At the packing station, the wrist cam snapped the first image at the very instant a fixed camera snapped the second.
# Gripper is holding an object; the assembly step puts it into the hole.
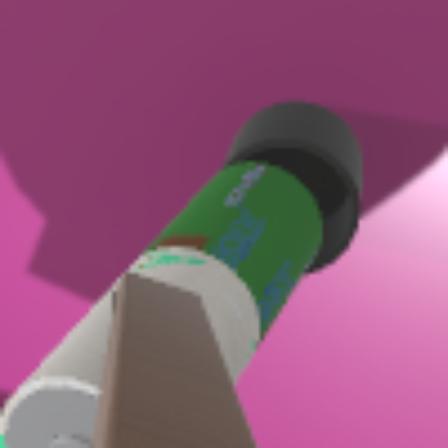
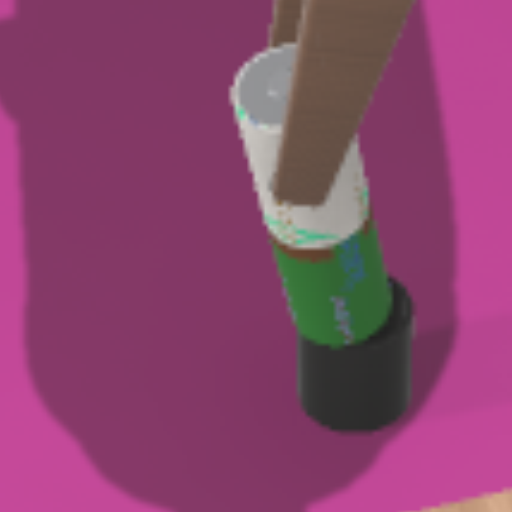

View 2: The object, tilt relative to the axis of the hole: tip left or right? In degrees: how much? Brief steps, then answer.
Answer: Tip at (341, 304)
50 mm back along its center line: (303, 153)
If it were straight, that would be at (341, 119)
The difference has a component of 37.5 px left
At about 5.18 px/mm, that's 37.5 / 5.18 = 7.2 mm
Its rear end leans asin(7.2 / 50) = 8° that way, so its tip points right
Answer: 8° right
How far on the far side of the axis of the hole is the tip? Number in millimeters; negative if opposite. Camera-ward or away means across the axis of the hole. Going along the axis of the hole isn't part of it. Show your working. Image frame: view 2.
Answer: View 2: tip at (341, 304), hole at (355, 306)
View 1: tip at (259, 221), hole at (285, 209)
Let g be the gap along the axis, d the offset away from view 2's camera, and s the offset to the right in view 2
s ≈ -2.9 mm
In view 2 it looks 0.4 mm out along the axis: 0.71 g + 0.7 d = 0.4
In view 1 it looks 2.9 mm out along the axis: 0.33 g - 0.91 d + 0.26 s = 2.9
Solving: g = 3.3 mm, d = -2.8 mm
Answer: -2.8
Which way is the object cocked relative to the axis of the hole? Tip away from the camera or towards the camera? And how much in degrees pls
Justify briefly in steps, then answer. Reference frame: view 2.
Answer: Tip at (341, 304)
50 mm back along its center line: (303, 153)
If it were straight, that would be at (341, 119)
The difference has a component of 29.2 px towards the camera
At about 3.41 px/mm, that's 29.2 / 3.41 = 8.6 mm
Its rear end leans asin(8.6 / 50) = 10° that way, so its tip points away from the camera
Answer: 10° away
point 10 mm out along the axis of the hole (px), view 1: (280, 229)
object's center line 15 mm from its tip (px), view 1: (230, 260)
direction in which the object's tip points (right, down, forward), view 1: [0.42, -0.33, 0.85]
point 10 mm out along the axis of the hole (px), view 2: (355, 271)
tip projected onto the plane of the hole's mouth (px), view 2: (341, 315)
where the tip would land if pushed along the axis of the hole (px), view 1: (261, 214)
